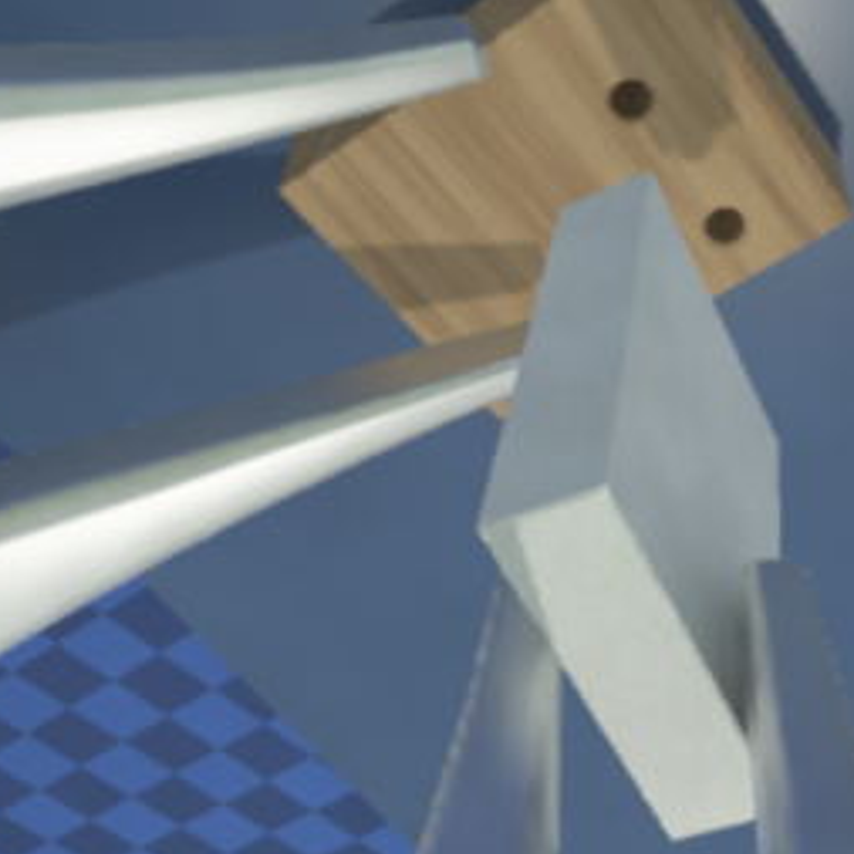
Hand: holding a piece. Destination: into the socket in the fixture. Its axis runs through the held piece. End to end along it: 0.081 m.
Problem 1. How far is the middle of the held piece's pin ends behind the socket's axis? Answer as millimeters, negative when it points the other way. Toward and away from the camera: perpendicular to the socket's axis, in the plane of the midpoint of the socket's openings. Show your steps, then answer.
Tip at (679, 278), socket at (679, 167)
Gap along the axis ≈ 32.8 mm
Pushed straight in, it lands at (671, 157)
Its miss has a component of 10.1 px toward the viewer
Scale that way ≈ 5.93 px/mm
Offset = 10.1 / 5.93 = 1.7 mm
Final answer: -1.7
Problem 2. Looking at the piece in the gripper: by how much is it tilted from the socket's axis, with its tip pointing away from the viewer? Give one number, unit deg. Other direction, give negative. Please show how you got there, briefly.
If it were straight, the piece would be seen about 34° from end-on
It's seen about 26° from end-on
Its rear end leans 34 - 26 = 8° toward the viewer, so its tip points away from the viewer
Final answer: 8
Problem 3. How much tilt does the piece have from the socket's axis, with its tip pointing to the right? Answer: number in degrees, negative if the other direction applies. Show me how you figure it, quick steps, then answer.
Tip at (679, 278)
50 mm back along its center line: (659, 487)
If it were straight, that would be at (695, 532)
The difference has a component of 32.2 px to the left
At about 9.21 px/mm, that's 32.2 / 9.21 = 3.5 mm
Its rear end leans asin(3.5 / 50) = 4° that way, so its tip points to the right
Final answer: 4
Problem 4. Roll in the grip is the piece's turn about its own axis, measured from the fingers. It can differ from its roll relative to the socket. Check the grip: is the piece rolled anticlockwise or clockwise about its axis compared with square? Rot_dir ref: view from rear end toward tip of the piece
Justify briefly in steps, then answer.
Across its tip, its midline runs from (659, 286) to (698, 271)
Square in the fingers, that would run from (658, 277) to (700, 279)
So it's rolled about 25° anticlockwise
Final answer: Anticlockwise
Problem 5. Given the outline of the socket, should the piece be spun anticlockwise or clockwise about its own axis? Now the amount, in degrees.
Anticlockwise, 10 degrees
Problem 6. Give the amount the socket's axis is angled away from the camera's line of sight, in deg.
29 degrees
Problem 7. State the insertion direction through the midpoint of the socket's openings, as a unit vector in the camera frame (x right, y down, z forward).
[-0.01, -0.69, 0.72]
